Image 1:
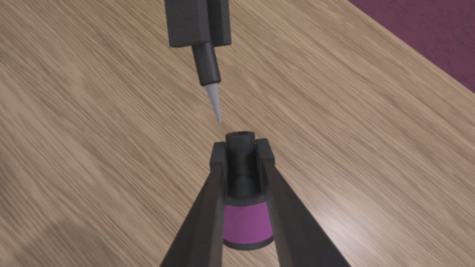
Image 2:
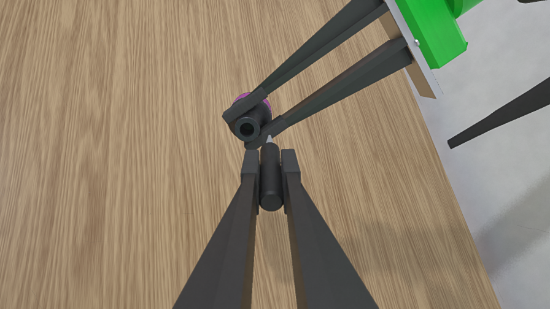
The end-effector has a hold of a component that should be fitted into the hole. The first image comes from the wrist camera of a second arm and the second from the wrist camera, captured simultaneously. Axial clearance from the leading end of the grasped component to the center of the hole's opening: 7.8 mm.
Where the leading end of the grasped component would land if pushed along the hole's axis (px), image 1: (221, 138)
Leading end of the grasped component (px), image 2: (269, 135)
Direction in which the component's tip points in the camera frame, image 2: [-0.02, -0.46, 0.89]
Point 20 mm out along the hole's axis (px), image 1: (236, 95)
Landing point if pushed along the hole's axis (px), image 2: (269, 132)
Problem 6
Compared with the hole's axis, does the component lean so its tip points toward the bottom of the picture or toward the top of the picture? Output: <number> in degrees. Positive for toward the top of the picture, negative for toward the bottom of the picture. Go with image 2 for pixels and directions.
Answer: 10
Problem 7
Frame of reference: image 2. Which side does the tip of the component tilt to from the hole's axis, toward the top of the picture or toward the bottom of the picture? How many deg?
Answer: Up, 10°
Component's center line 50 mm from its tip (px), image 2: (270, 179)
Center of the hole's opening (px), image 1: (239, 133)
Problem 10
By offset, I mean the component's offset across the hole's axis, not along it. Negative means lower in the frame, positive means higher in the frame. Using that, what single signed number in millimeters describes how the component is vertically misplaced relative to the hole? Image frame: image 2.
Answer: -1.8 mm
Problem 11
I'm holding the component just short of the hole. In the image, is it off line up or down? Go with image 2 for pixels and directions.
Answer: down
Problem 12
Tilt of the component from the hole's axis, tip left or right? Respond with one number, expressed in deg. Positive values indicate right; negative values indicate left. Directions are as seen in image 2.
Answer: 0
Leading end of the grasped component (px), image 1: (220, 123)
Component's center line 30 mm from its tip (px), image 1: (206, 62)
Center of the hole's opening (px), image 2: (246, 129)
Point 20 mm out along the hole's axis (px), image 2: (244, 138)
